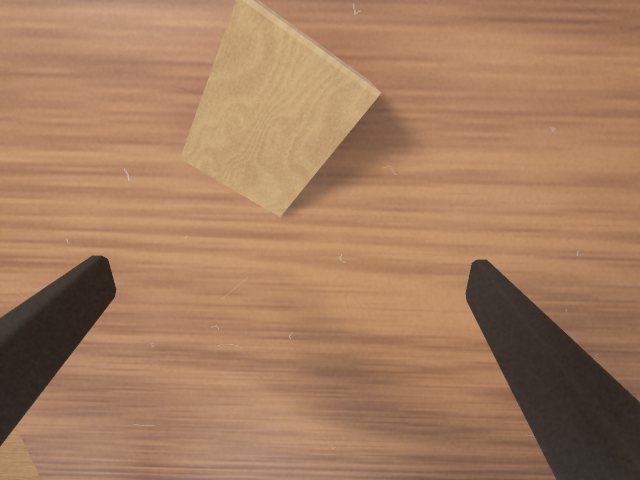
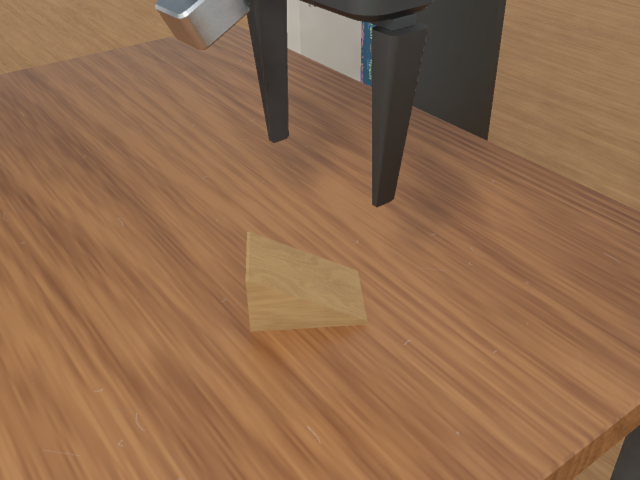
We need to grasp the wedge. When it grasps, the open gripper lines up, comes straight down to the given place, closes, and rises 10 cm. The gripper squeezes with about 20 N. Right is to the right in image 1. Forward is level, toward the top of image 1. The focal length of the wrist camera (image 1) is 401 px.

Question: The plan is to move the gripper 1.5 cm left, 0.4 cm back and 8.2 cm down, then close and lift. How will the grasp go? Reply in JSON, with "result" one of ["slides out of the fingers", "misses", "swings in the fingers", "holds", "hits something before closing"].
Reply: {"result": "slides out of the fingers"}

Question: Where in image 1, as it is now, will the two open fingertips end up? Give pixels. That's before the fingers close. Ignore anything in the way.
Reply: (163, 194) and (384, 196)

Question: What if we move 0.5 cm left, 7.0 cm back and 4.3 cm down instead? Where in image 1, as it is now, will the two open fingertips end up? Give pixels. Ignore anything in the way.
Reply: (177, 351) and (405, 354)

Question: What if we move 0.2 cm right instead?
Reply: (118, 274) and (474, 278)

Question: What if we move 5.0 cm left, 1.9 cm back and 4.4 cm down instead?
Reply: (56, 257) and (309, 259)

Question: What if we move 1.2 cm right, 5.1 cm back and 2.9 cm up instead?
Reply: (144, 472) and (509, 478)
